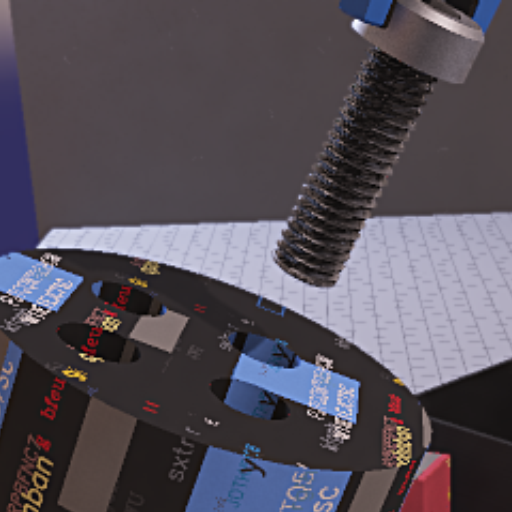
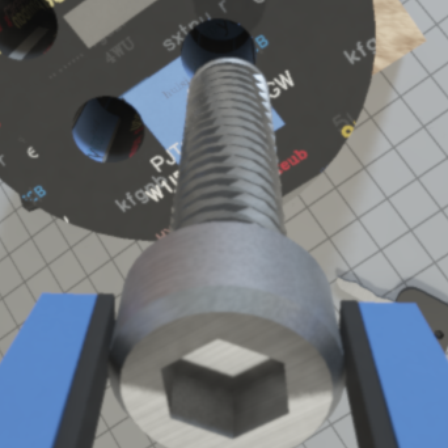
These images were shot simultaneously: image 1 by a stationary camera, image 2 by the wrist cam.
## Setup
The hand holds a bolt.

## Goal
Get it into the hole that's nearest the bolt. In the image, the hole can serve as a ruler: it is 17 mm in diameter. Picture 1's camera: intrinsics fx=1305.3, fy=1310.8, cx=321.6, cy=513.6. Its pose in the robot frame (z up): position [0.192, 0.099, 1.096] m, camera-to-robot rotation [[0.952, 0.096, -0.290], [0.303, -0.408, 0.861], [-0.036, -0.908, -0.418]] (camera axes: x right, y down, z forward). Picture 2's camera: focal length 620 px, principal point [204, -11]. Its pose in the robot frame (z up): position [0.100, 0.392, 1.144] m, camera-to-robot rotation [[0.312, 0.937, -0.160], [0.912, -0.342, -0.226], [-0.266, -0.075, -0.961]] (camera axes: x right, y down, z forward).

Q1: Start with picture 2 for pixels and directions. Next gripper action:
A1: Tilt the bolt's back end 6° toward the viewer, pivoting on its tip. Shift the bolt 2.4 mm to the left. Then push it straight in.
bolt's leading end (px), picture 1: [303, 270]
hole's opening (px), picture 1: [264, 350]
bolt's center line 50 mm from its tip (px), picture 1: [408, 52]
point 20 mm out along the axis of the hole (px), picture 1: [295, 266]
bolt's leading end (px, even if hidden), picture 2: [228, 92]
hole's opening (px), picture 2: [218, 54]
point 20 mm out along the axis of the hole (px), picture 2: [216, 91]
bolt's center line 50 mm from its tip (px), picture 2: [226, 307]
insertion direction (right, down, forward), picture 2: [0.04, -0.25, 0.97]
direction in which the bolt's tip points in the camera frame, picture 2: [0.04, -0.35, 0.94]
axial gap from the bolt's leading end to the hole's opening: 19.4 mm
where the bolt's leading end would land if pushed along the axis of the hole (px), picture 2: [229, 57]
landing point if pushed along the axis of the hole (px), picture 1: [273, 350]
